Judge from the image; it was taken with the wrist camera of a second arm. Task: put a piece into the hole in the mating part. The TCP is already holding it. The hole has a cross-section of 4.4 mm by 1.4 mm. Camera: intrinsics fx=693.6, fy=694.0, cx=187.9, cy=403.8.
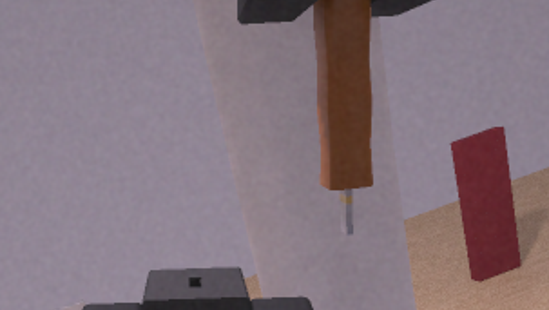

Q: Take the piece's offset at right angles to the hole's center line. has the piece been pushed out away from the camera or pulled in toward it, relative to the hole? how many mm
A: pushed out away from the camera, 9 mm
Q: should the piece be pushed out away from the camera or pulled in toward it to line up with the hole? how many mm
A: pulled in toward the camera, 9 mm
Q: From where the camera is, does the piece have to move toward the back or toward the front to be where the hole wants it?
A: front
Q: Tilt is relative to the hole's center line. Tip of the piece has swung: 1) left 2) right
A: 2
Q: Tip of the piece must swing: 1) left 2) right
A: 1
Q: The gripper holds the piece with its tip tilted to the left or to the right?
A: The tip is tilted to the right.
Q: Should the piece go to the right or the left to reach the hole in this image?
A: The left
